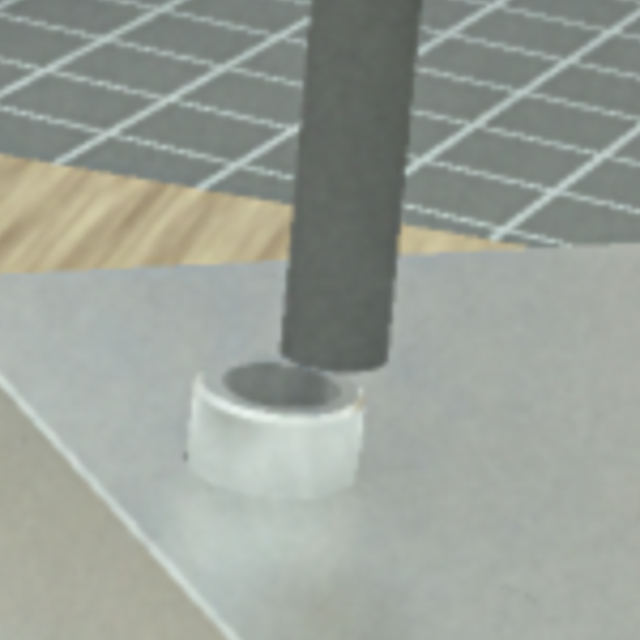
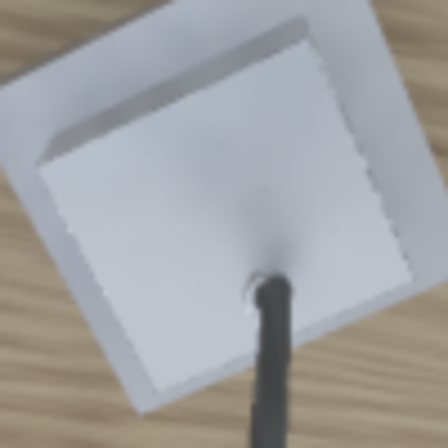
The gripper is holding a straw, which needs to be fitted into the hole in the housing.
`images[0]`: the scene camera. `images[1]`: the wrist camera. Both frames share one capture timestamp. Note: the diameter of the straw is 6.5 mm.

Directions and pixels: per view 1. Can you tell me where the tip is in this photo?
[333, 354]
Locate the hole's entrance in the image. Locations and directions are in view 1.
[280, 385]
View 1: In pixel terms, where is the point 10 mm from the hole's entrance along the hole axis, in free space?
[297, 230]
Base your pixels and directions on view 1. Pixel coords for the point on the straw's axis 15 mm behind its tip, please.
[356, 114]
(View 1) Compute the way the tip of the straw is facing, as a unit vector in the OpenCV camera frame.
[-0.08, 0.97, 0.22]
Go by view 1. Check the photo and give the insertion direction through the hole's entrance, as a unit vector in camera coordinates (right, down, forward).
[-0.10, 0.96, 0.26]
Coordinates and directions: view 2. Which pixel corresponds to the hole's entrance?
[268, 297]
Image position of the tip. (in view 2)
[277, 289]
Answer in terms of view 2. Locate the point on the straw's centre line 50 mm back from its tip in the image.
[271, 381]
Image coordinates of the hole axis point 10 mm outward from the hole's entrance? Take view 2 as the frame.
[269, 313]
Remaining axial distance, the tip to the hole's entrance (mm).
3 mm
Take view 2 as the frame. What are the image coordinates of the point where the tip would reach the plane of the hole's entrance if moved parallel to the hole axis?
[277, 285]
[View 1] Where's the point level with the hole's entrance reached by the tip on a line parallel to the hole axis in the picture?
[328, 402]
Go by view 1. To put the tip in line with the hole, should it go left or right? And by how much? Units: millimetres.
Left, 3 mm
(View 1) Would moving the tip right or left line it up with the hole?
Left
